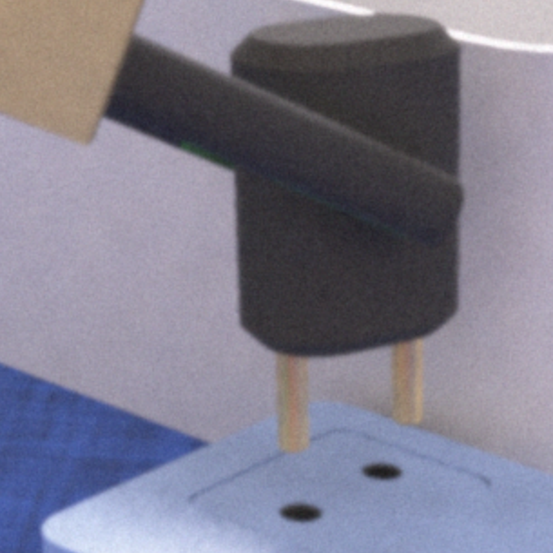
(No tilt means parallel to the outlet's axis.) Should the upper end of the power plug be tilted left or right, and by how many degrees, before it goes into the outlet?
Right, 4 degrees

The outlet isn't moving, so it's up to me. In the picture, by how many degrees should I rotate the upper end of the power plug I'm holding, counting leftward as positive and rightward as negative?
-4°

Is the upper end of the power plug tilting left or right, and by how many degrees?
Left, 4 degrees

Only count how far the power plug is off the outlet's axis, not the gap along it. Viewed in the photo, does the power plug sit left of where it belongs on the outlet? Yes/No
No

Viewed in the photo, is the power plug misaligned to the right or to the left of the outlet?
Right

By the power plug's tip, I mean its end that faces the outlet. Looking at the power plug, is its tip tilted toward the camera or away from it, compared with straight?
toward

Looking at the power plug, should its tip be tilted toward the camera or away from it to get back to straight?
away

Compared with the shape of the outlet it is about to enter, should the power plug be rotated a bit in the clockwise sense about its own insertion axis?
No

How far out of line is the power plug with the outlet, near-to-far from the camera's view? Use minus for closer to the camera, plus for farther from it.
+0.9 mm

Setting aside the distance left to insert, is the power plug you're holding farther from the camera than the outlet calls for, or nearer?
Farther

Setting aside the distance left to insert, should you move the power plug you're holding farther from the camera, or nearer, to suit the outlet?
Nearer
